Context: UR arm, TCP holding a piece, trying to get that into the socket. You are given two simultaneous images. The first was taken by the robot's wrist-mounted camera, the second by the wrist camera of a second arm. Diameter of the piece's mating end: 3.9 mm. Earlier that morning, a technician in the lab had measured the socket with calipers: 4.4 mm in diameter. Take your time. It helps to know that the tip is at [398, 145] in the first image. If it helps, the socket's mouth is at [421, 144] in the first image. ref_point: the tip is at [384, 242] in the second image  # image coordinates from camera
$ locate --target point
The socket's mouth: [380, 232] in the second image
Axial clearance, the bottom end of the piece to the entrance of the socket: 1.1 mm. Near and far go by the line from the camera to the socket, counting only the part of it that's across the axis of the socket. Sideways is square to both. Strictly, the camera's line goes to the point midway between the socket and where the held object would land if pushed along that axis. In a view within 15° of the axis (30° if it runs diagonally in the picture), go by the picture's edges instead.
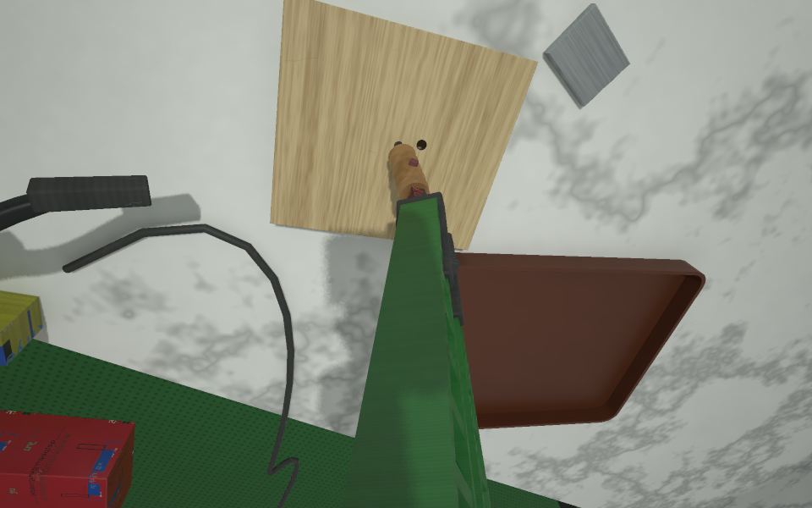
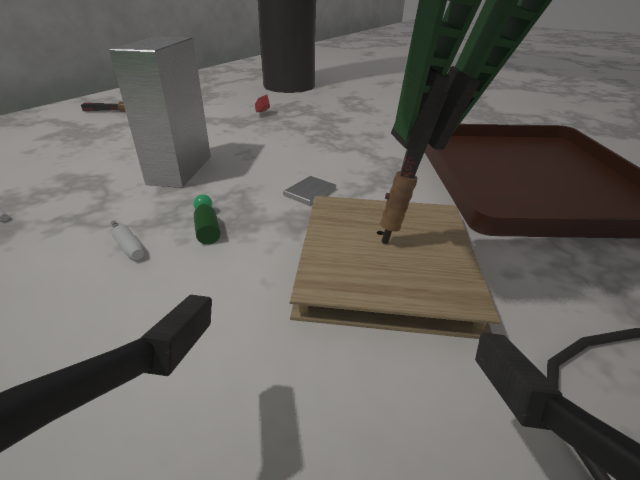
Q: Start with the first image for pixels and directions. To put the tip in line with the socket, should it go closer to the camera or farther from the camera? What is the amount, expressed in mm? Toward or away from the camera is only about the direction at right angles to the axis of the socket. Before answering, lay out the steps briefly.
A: The first image: tip at [398, 145], socket at [421, 144]
The second image: tip at [384, 242], socket at [380, 232]
Let g be the gap along the axis, d the offset away from the first image's camera, and s the offset to the right in the first image
s ≈ -8.9 mm
In the first image it looks -5.3 mm out along the axis: 0.34 g + 0.94 d + 0.07 s = -5.3
In the second image it looks -4.6 mm out along the axis: 0.84 g + 0.4 d + 0.37 s = -4.6
Solving: g = 1.0 mm, d = -5.3 mm
=> farther, 5.3 mm
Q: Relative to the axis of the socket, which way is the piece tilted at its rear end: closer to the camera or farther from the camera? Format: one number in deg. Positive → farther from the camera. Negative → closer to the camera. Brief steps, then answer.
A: If it were straight, the piece would be seen about 18° from end-on
It's seen about 27° from end-on
Its rear end leans 27 - 18 = 9° farther from the camera, so its tip points closer to the camera
=> 9
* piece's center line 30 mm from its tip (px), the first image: [410, 181]
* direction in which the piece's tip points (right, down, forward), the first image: [-0.16, -0.66, 0.73]
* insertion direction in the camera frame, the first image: [-0.13, -0.53, 0.84]
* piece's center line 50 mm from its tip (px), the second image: [413, 155]
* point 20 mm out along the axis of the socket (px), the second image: [384, 202]
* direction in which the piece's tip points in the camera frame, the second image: [-0.17, 0.83, 0.54]
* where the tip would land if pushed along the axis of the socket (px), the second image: [384, 243]
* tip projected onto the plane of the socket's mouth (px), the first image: [398, 144]
